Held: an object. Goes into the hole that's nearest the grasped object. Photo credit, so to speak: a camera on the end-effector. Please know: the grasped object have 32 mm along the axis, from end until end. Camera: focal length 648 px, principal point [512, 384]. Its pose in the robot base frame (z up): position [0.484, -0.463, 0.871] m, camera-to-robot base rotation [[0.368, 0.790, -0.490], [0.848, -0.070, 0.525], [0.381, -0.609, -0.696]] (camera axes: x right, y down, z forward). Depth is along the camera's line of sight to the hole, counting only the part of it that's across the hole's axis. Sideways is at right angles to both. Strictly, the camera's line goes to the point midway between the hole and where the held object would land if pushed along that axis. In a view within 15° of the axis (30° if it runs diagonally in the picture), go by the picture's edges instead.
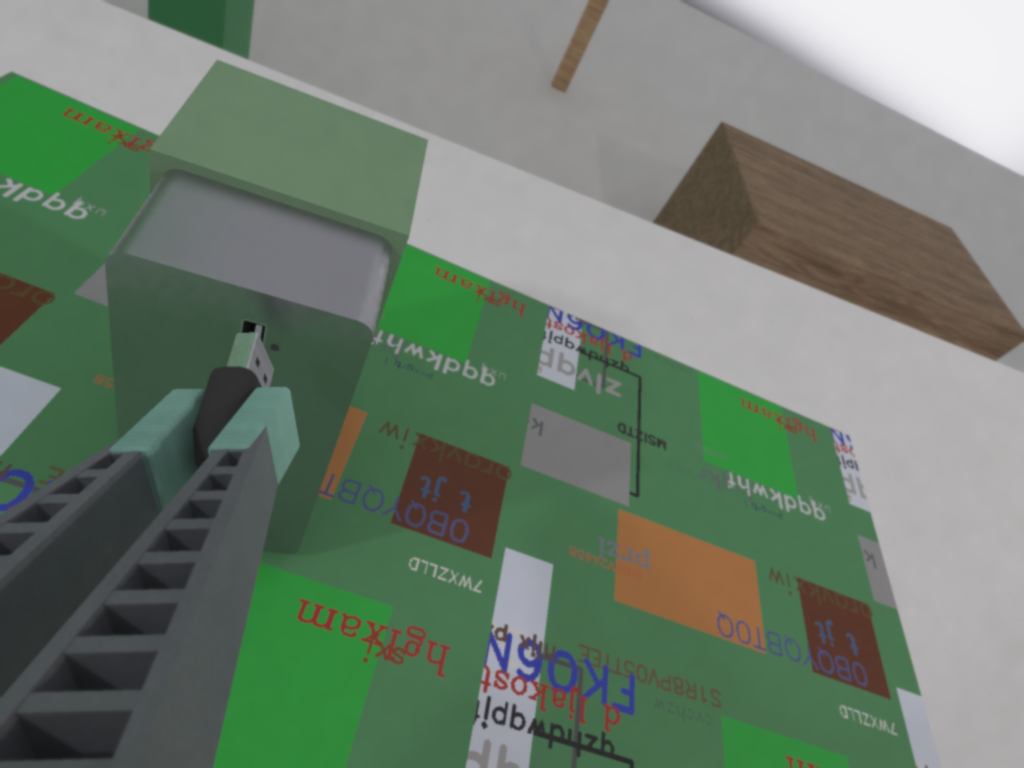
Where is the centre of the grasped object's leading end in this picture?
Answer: [256, 351]
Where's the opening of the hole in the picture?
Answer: [251, 340]
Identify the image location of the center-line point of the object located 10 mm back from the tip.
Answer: [246, 386]
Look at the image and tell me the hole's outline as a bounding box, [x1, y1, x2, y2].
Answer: [238, 319, 265, 360]
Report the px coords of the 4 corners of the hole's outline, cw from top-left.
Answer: [243, 319], [265, 325], [259, 360], [238, 354]
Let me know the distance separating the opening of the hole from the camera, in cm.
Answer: 16.1 cm
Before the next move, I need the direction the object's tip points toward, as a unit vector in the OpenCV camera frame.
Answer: [-0.06, -0.77, 0.64]
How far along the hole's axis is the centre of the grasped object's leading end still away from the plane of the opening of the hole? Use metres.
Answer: 0.0078 m
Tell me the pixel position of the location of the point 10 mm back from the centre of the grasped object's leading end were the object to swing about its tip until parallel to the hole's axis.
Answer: [242, 386]
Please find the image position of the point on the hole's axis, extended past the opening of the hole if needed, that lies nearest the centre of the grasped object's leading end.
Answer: [242, 365]
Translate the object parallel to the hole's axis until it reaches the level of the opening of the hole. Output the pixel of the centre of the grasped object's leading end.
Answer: [265, 326]
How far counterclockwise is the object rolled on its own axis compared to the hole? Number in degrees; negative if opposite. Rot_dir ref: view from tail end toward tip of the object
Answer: 23
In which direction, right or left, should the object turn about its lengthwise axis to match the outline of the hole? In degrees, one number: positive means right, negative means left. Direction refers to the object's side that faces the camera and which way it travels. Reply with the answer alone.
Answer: 23
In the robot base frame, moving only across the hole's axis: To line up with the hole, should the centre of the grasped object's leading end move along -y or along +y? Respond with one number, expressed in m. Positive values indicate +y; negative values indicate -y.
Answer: -0.0022
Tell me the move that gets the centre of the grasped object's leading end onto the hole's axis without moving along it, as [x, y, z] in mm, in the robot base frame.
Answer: [-1.0, -2.2, -5.9]
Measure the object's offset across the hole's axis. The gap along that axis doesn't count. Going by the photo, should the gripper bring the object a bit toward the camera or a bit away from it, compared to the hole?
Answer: A bit away from the camera, 6.1 mm.
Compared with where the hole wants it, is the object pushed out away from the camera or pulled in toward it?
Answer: Pulled in
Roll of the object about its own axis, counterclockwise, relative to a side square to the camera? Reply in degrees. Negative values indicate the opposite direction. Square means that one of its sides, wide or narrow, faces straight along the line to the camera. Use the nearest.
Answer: 26
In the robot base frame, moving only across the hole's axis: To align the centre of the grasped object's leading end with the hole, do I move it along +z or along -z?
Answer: -z
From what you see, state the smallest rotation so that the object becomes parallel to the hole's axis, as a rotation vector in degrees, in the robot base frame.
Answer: [0, 0, -4]
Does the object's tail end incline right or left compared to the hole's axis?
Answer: right
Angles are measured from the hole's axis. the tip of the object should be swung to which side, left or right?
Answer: right
